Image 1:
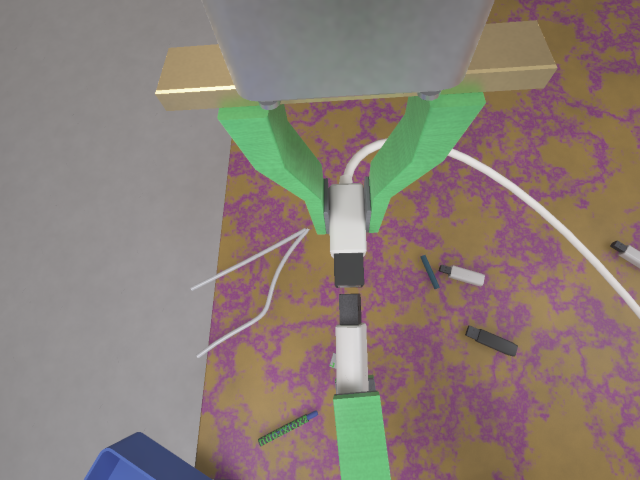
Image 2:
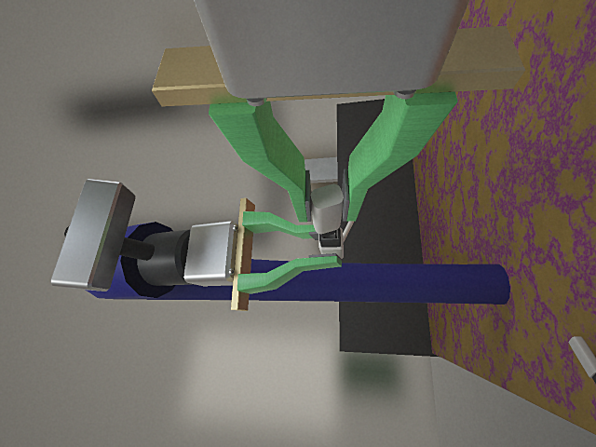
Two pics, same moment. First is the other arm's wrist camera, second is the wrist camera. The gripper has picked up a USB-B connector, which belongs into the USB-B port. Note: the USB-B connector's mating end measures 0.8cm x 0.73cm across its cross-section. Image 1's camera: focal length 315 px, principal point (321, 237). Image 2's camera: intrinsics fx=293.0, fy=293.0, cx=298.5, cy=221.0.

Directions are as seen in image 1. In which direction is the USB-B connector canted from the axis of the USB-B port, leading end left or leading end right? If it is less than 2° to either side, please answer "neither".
neither
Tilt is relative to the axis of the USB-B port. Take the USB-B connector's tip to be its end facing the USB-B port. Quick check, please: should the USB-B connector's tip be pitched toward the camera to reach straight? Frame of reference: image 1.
No
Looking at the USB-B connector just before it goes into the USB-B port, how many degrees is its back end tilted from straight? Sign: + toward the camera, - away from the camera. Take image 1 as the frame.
-4°
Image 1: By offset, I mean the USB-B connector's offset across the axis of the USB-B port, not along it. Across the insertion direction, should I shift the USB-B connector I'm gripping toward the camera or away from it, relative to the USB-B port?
I should shift it away from the camera.
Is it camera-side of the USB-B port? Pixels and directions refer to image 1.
Yes.
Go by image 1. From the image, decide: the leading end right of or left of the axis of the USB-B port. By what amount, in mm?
0 mm
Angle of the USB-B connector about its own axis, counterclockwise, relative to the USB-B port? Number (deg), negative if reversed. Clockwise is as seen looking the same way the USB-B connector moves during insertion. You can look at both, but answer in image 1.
16
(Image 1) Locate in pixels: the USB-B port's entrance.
(349, 286)
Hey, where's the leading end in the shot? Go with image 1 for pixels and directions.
(350, 293)
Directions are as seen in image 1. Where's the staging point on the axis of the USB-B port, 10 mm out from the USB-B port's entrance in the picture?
(350, 311)
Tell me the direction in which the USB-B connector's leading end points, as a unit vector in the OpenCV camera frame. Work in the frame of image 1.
[-0.01, -0.99, 0.16]
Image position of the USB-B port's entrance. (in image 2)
(329, 232)
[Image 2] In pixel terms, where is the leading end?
(326, 230)
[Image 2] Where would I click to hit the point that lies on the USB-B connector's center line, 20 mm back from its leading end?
(326, 218)
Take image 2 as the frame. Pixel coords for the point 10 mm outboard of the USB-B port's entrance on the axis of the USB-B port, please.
(328, 226)
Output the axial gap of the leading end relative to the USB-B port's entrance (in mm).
3
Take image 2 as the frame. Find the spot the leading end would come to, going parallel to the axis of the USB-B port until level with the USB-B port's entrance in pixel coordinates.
(326, 231)
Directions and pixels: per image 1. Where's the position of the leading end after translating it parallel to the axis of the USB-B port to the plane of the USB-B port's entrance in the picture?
(350, 286)
